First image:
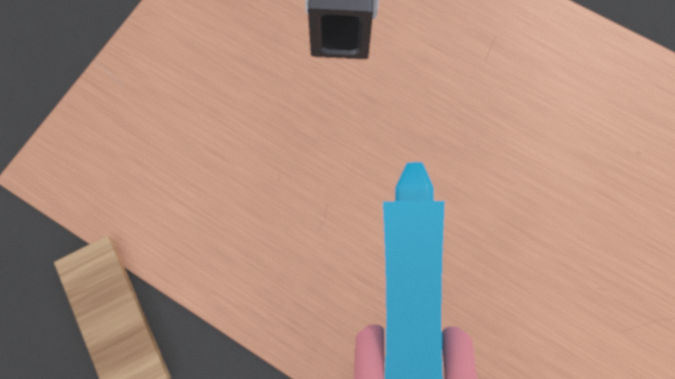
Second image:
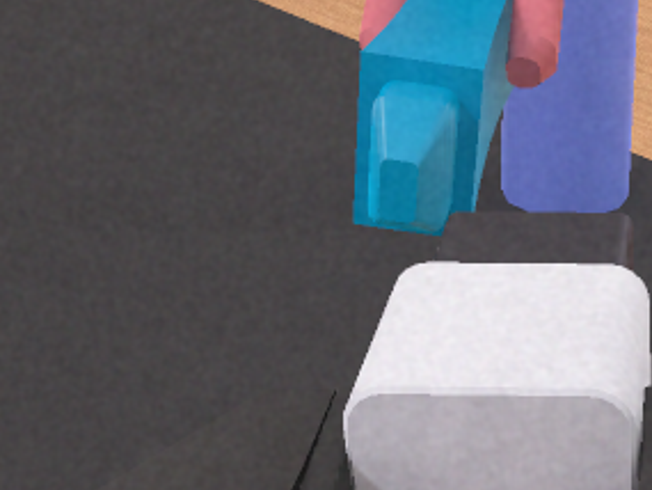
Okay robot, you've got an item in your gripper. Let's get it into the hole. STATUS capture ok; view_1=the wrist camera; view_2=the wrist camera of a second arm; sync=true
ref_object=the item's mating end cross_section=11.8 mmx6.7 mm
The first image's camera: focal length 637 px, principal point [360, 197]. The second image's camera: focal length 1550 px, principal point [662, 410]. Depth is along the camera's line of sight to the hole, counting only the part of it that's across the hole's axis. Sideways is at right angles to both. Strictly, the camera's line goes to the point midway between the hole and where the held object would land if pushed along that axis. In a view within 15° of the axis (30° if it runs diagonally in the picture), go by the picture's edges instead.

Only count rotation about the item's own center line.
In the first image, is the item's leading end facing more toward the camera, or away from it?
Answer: away

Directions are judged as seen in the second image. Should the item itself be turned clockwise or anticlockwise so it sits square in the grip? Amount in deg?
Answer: anticlockwise, 5.8 deg

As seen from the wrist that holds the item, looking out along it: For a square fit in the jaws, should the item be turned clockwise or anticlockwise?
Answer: clockwise

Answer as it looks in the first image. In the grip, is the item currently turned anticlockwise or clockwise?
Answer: anticlockwise
